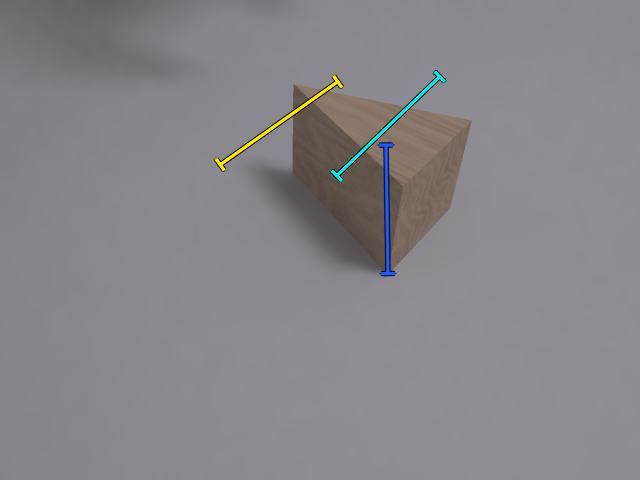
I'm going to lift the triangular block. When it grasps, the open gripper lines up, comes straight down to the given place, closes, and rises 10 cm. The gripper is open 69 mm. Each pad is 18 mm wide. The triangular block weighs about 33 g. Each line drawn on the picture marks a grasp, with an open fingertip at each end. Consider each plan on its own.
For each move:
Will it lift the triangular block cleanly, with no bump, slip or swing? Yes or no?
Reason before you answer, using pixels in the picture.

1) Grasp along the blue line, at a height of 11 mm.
Open fingertips: [387, 273] and [386, 145]
Way in: clear.
The fingers overlap it by 31 mm from their tips.
Width at the pads: 44 mm
Once gripped, the pads press on it about 5° from head-on.
Weight: about 33 g
Center of mass: [380, 174], 9 mm horizontally from the middle of where it's gripped
The pads can hold that.
Answer: Yes

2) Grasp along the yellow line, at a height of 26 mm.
Open fingertips: [220, 164] and [337, 81]
Way in: clear.
The fingers overlap it by 15 mm from their tips.
Width at the pads: 3 mm
Once gripped, the pads press on it about 20° from head-on.
Weight: about 33 g
Center of mass: [380, 174], 37 mm horizontally from the middle of where it's gripped
The pads can hold that.
Answer: Yes
